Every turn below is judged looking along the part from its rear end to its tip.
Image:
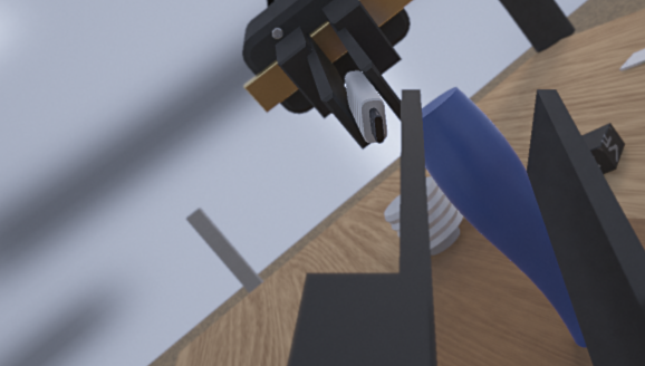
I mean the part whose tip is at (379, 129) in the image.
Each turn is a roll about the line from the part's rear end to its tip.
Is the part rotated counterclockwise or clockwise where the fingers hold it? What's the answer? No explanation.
counterclockwise
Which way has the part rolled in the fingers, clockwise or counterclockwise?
counterclockwise
